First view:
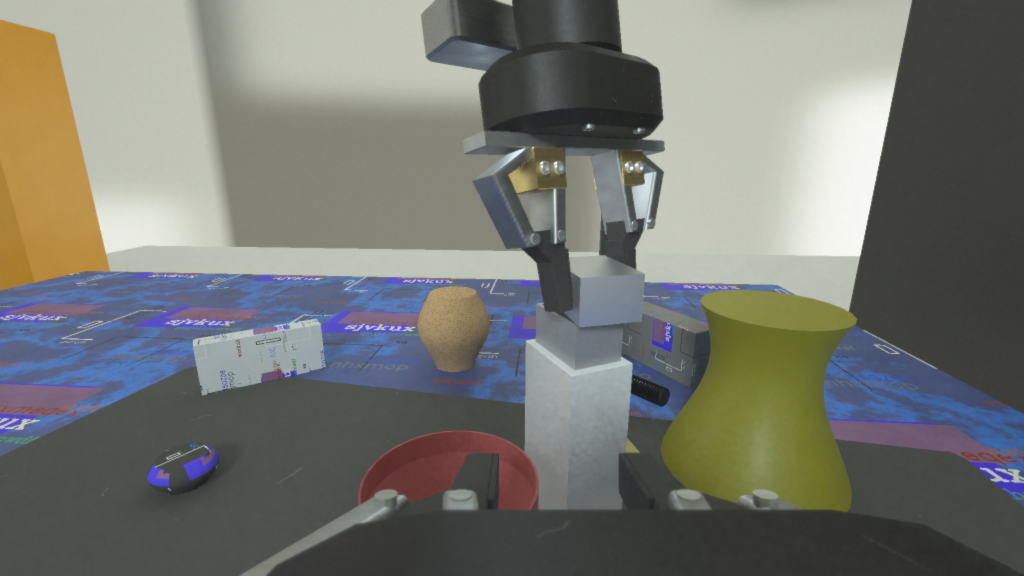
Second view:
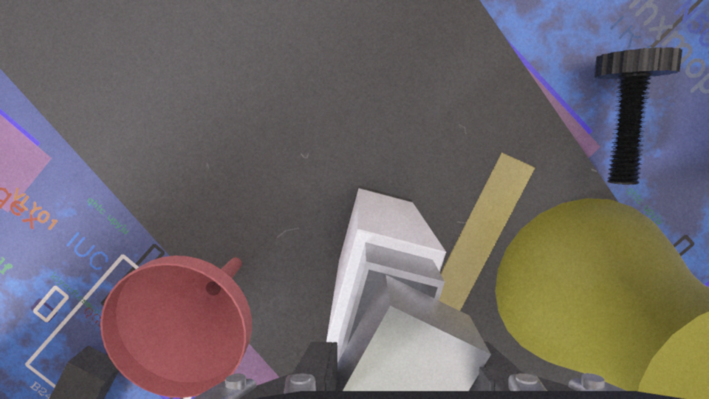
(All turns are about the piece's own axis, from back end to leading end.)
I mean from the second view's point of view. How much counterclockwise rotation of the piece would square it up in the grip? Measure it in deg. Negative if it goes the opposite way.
27
